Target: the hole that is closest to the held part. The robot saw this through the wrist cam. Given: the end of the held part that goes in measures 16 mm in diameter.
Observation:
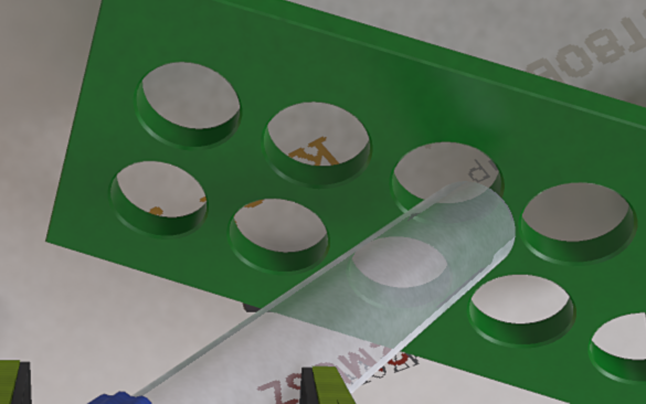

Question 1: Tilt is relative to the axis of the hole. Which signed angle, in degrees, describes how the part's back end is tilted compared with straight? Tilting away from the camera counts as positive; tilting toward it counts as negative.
-24°
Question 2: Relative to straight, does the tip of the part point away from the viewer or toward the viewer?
away
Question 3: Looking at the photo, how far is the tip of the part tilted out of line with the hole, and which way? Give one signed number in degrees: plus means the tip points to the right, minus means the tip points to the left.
22°
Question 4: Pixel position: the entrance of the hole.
(446, 185)
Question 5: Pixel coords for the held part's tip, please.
(472, 223)
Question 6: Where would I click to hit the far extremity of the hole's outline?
(447, 225)
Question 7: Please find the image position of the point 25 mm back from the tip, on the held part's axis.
(414, 268)
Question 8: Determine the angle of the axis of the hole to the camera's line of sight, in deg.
40
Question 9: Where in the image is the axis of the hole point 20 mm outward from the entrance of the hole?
(447, 261)
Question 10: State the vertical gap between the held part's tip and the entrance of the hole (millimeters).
10
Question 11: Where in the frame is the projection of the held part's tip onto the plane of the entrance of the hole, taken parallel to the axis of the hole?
(470, 185)
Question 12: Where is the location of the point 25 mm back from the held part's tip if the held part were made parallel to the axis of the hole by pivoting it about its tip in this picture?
(477, 328)
